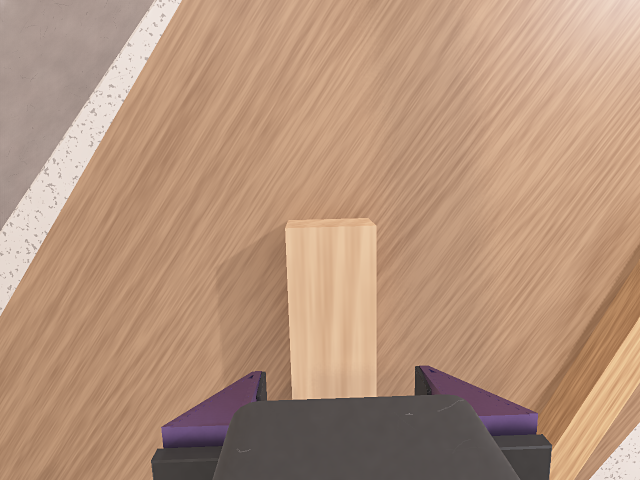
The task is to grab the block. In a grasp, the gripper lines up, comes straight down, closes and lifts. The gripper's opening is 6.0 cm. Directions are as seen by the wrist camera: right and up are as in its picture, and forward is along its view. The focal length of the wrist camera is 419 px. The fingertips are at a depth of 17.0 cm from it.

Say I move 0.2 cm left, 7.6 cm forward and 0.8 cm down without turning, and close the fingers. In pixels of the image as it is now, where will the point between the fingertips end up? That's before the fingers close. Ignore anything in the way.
[331, 355]

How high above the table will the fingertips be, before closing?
0.4 cm

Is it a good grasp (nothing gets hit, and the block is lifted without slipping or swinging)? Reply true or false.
true

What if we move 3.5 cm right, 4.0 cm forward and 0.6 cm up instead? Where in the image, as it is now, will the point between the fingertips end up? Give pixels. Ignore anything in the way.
[406, 348]

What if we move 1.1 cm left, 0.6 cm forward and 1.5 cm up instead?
[314, 345]

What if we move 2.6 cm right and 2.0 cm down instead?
[405, 436]

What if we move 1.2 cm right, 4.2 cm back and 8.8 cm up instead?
[387, 146]

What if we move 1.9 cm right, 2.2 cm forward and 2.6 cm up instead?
[380, 313]

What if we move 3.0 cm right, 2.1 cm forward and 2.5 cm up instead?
[404, 317]

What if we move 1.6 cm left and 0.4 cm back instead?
[301, 391]

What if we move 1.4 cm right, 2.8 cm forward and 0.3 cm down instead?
[367, 373]
